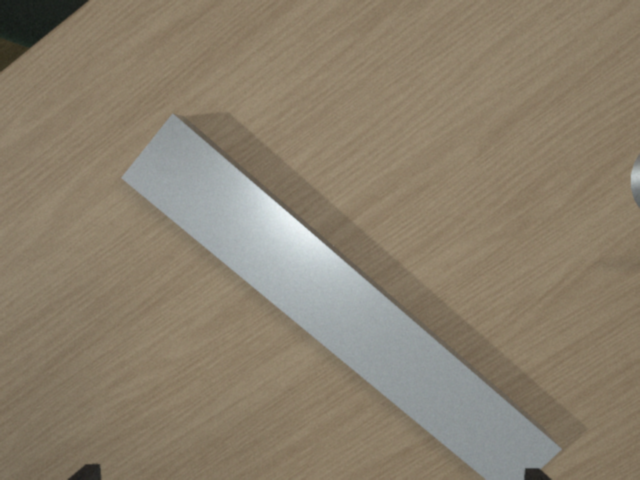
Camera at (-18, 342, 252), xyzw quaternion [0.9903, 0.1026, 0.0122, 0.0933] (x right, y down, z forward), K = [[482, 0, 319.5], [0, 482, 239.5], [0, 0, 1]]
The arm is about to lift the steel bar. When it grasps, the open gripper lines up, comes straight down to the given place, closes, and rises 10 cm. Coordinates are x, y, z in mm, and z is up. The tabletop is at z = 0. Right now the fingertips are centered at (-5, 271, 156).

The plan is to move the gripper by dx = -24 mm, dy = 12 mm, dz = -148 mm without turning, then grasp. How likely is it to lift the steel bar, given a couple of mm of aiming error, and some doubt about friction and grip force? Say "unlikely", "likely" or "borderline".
unlikely

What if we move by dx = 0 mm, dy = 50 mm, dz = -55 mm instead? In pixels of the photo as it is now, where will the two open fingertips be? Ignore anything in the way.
(197, 219) and (496, 223)

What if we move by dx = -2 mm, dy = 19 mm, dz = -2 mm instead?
(107, 389) and (534, 394)

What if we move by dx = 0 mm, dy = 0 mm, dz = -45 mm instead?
(164, 379) and (465, 382)

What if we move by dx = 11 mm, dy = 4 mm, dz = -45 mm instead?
(200, 372) and (500, 375)

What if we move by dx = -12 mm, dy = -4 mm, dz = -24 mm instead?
(95, 419) and (442, 423)
